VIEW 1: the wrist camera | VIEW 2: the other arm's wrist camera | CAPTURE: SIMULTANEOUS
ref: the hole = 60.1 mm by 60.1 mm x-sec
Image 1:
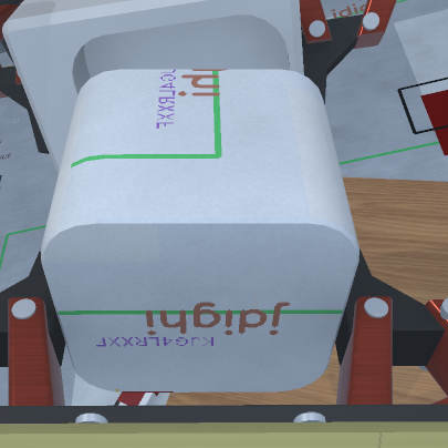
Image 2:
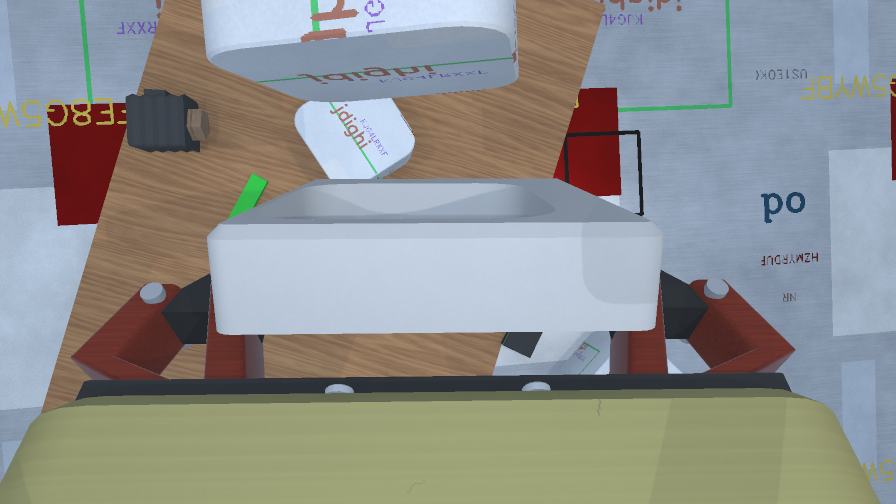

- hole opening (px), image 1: (190, 127)
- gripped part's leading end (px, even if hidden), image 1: (200, 170)
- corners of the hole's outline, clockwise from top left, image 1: (60, 41), (284, 7), (300, 200), (118, 218)
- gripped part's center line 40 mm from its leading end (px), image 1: (200, 293)
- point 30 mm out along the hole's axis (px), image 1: (180, 186)
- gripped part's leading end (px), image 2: (383, 73)
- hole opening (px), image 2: (411, 197)
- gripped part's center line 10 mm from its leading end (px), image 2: (380, 26)
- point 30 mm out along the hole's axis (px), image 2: (408, 62)
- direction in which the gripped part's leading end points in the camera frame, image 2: [0.05, 0.99, 0.10]
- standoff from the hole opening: 27 mm
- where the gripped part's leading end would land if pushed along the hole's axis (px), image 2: (387, 198)
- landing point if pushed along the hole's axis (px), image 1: (206, 118)
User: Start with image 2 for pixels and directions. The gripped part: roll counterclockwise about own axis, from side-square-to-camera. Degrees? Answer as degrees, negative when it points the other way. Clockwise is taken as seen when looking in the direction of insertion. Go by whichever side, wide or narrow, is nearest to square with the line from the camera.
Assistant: -15
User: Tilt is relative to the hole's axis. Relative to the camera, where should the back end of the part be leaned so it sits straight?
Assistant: Toward the camera
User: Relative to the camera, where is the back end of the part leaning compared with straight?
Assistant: Away from the camera
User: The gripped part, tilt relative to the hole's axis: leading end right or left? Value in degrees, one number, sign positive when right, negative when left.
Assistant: 2
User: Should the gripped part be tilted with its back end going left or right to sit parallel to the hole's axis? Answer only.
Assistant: right
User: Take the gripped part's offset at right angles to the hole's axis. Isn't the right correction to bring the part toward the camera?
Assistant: No
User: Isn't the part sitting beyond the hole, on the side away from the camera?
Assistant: No
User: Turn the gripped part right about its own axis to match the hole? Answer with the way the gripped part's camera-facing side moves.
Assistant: yes
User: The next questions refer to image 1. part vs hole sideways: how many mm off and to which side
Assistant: 4 mm, right
